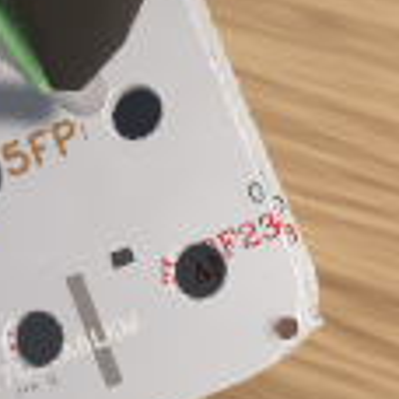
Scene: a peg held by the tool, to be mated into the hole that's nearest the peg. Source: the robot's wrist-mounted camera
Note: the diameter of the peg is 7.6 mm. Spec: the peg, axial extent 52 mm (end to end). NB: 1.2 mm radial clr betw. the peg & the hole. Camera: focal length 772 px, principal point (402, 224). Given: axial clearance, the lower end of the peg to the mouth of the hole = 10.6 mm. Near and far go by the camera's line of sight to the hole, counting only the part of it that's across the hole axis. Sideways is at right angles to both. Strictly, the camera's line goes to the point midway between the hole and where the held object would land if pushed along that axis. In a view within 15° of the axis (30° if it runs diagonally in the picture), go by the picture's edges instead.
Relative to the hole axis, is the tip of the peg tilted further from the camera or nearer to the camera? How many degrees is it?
Unclear from this view: probably between 5° nearer and 41° further. I'd look again from closer, or from another side.

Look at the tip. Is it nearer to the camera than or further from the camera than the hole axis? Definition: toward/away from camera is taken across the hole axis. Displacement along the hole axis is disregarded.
further

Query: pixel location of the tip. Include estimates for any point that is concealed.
(86, 96)

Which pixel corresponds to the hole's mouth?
(132, 111)

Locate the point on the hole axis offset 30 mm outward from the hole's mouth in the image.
(55, 64)

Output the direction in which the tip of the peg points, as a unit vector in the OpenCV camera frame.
[-0.07, 0.14, 0.99]

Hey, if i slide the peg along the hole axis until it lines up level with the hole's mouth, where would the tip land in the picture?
(111, 110)
